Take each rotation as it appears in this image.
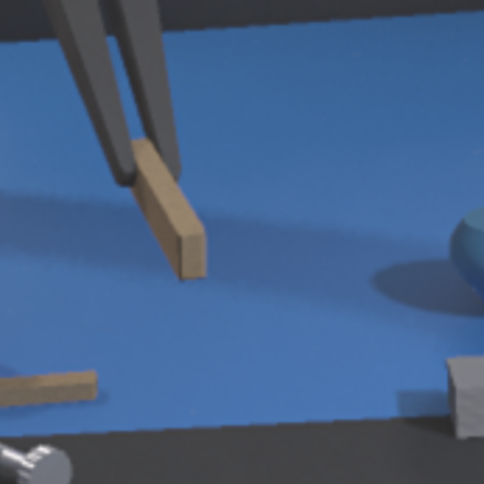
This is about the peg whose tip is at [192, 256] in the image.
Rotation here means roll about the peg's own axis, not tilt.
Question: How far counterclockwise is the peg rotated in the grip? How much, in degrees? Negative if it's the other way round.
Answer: 10
